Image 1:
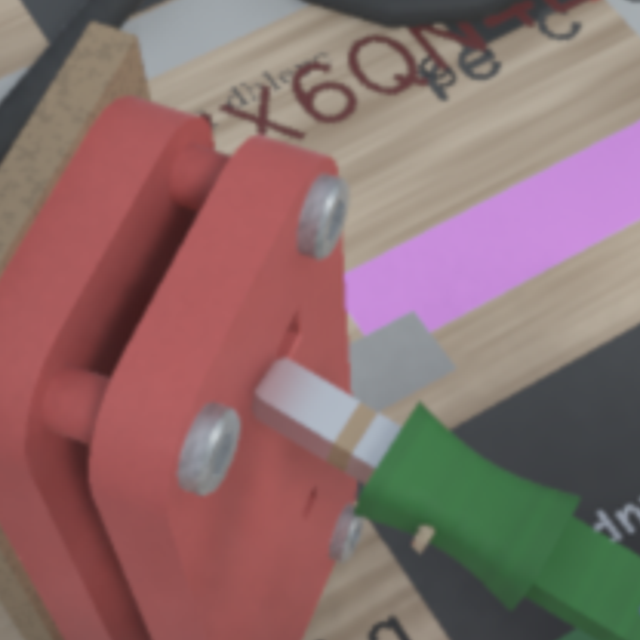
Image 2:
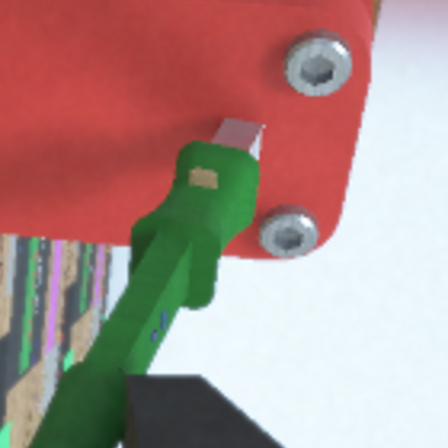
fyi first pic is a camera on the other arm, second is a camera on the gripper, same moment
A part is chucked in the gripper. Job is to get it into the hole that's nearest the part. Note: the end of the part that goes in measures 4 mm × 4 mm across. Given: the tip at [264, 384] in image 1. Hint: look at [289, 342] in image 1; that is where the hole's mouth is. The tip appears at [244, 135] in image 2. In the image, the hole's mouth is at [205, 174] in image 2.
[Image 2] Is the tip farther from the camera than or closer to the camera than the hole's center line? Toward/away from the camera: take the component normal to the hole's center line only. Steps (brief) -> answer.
Image 2: tip at [244, 135], hole at [205, 174]
Image 1: tip at [264, 384], hole at [289, 342]
Let g be the gap along the axis, d the offset away from image 2's camera, and s the offset to the right in image 2
s ≈ 3.5 mm
In image 2 it looks -4.5 mm out along the axis: 0.63 g + 0.78 d - 0.02 s = -4.5
In image 1 it looks -0.9 mm out along the axis: 0.97 g + 0.12 d - 0.22 s = -0.9
Solving: g = 0.6 mm, d = -6.2 mm
Final answer: closer
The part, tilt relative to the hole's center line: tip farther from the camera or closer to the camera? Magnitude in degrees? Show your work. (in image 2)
Tip at [244, 135]
30 mm back along its center line: [158, 290]
If it were straight, that would be at [216, 339]
The difference has a component of 34.1 px closer to the camera
At about 7.92 px/mm, that's 34.1 / 7.92 = 4.3 mm
Its rear end leans asin(4.3 / 30) = 8° that way, so its tip points farther from the camera
Final answer: farther, 8°
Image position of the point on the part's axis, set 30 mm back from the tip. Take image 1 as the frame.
[595, 584]
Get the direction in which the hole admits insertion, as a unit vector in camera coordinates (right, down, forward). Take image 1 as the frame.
[-0.93, -0.31, 0.18]
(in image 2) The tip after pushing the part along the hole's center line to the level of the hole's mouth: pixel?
[244, 131]
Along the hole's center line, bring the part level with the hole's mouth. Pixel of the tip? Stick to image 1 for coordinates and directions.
[256, 381]
